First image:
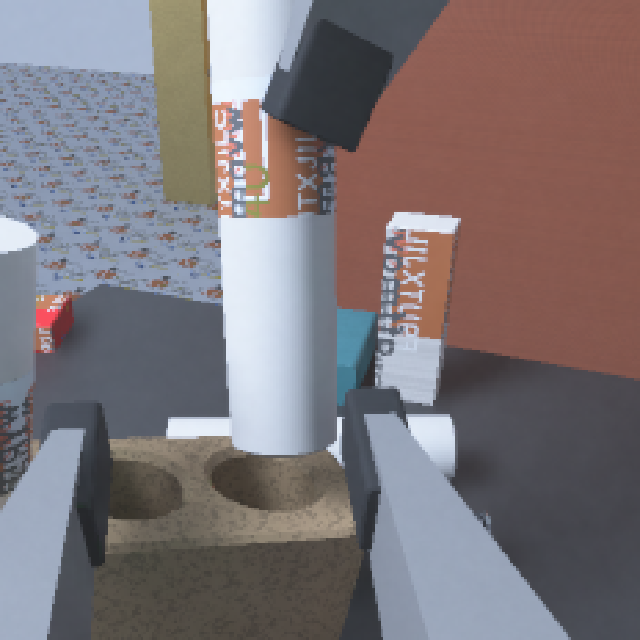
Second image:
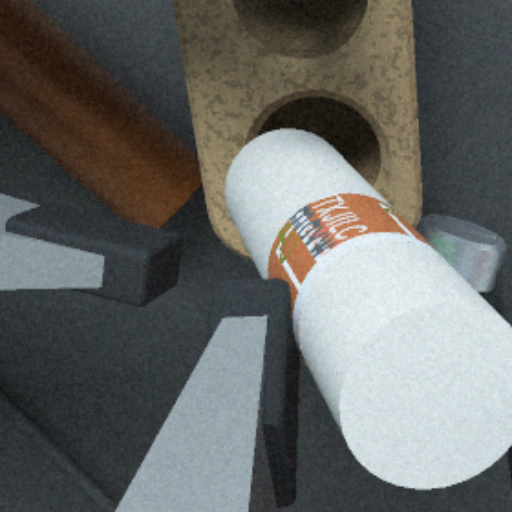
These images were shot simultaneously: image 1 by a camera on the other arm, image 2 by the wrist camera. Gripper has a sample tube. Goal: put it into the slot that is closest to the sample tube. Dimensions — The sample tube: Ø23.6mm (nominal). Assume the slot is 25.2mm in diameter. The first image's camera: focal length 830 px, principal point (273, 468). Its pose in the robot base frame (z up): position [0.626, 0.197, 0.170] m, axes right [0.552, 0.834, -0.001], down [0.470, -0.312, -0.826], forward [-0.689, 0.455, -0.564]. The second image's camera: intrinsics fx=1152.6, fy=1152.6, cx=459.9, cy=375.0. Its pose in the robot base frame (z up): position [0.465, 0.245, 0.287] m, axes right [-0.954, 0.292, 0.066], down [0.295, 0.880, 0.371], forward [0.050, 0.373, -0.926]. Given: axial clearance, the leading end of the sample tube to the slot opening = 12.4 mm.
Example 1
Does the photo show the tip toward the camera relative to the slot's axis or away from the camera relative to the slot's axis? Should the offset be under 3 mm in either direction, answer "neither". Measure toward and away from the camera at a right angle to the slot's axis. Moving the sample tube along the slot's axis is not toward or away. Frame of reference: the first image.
toward
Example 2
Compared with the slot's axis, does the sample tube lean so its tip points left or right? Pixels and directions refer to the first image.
right
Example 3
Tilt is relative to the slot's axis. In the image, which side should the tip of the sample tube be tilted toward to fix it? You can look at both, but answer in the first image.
Left
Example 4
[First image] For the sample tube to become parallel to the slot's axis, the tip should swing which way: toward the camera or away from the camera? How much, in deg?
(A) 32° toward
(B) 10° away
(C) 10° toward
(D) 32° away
B
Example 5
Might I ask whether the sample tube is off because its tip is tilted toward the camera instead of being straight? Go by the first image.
Yes
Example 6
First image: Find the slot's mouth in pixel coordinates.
(265, 476)
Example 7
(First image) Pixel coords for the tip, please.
(284, 442)
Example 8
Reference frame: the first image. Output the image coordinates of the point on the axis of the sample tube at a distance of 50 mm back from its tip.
(276, 207)
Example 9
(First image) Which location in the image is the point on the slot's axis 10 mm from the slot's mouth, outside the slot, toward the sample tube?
(272, 439)
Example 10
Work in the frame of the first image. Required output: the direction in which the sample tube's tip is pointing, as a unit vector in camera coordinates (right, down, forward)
[0.04, 0.94, 0.34]
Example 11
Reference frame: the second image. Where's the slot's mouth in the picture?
(317, 161)
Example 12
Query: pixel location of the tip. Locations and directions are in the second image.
(287, 190)
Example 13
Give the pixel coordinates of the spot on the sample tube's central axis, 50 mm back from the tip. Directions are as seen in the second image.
(346, 271)
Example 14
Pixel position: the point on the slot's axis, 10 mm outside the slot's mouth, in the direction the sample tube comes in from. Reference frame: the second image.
(316, 181)
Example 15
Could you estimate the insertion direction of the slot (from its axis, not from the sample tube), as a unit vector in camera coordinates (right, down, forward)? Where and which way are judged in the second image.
[-0.07, -0.53, 0.84]
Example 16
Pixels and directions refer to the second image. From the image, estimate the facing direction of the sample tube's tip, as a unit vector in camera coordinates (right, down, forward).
[-0.31, -0.39, 0.87]
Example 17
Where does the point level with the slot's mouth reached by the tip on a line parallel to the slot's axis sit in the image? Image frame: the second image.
(290, 165)
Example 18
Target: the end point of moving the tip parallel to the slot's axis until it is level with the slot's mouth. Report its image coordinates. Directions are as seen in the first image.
(274, 488)
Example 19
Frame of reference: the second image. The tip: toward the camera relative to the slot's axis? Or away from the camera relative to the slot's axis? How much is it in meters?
away, 0.0015 m
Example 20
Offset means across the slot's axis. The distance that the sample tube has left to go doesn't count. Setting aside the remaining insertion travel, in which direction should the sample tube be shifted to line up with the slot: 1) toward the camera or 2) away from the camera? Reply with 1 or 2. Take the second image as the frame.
1
